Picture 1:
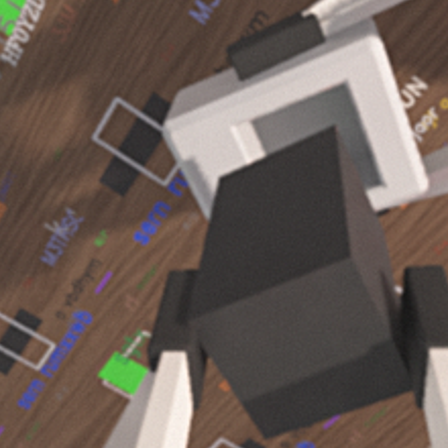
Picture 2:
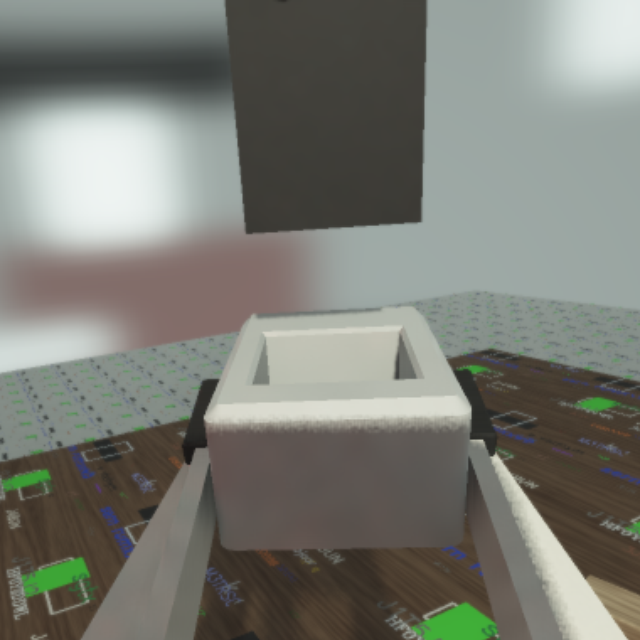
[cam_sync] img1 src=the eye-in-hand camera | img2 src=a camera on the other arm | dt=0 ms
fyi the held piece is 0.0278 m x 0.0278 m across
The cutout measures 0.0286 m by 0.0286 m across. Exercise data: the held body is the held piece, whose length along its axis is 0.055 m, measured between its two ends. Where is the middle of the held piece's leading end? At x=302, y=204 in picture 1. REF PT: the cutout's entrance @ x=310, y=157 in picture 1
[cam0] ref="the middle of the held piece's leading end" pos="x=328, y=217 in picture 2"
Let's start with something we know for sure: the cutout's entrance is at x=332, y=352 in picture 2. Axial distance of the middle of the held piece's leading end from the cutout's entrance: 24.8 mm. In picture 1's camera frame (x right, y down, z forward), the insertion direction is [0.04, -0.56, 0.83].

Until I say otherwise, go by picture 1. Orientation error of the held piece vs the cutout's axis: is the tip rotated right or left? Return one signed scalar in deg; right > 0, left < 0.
0.0
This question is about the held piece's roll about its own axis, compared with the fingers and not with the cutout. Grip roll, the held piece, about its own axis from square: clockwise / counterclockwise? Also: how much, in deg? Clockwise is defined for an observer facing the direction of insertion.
counterclockwise, 23.9 deg
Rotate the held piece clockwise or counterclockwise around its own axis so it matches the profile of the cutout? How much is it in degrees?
clockwise, 3.0 deg
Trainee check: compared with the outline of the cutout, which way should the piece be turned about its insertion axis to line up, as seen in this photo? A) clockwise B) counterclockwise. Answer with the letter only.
A
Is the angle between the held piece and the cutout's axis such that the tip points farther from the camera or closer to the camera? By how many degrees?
0.0 deg
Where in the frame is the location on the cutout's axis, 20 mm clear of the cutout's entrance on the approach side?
x=311, y=192
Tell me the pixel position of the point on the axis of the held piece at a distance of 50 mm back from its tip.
x=304, y=337
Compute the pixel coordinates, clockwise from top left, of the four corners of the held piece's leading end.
x=218, y=176, x=335, y=123, x=384, y=231, x=273, y=275
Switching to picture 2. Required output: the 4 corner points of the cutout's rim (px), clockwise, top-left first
x=265, y=332, x=399, y=326, x=418, y=376, x=250, y=383
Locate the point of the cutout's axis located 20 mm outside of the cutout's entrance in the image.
x=328, y=246
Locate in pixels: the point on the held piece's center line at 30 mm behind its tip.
x=321, y=21
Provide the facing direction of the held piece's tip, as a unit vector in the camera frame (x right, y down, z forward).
[0.07, 0.91, 0.41]
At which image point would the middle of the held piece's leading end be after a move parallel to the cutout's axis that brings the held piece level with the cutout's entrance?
x=332, y=348
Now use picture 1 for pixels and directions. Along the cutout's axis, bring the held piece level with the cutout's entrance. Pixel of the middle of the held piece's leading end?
x=302, y=160
